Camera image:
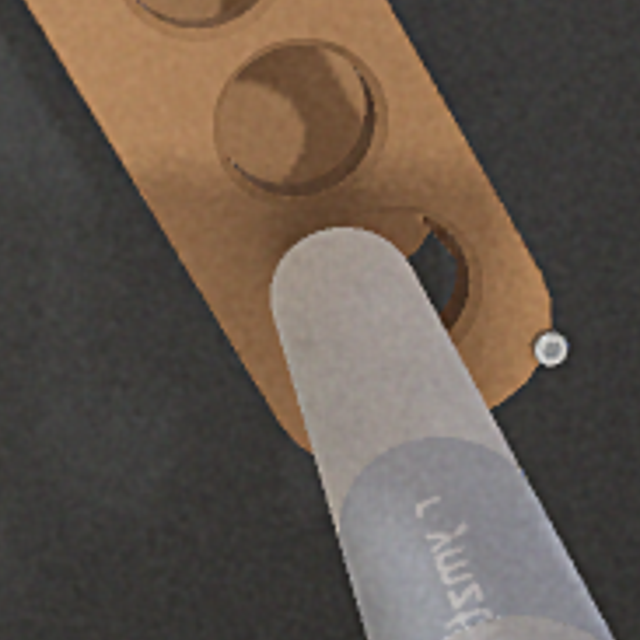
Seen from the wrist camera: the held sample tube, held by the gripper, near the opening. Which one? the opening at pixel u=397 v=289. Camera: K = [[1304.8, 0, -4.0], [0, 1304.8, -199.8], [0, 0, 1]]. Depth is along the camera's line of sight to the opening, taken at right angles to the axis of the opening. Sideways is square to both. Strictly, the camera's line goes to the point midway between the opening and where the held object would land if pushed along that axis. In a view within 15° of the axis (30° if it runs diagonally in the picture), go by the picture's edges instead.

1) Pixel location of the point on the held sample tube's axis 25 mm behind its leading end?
[376, 374]
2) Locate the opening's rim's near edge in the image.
[356, 229]
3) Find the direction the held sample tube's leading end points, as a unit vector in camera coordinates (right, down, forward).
[0.06, -0.11, 0.99]
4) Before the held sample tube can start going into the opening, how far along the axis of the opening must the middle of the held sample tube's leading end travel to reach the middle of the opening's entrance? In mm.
11 mm
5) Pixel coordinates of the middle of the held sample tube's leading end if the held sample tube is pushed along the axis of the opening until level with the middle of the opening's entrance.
[324, 265]
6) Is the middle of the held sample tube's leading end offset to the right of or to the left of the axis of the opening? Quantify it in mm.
8 mm left
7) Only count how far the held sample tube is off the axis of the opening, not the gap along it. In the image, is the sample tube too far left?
Yes
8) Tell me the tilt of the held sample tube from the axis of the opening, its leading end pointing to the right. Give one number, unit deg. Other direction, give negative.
5
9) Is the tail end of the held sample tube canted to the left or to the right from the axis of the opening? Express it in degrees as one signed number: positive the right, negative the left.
-5
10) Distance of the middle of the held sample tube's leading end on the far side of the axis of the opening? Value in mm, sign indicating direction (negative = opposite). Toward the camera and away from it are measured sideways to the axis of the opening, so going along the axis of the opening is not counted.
-11
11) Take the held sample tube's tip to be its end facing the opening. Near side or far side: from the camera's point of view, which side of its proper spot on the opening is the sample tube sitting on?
Near side
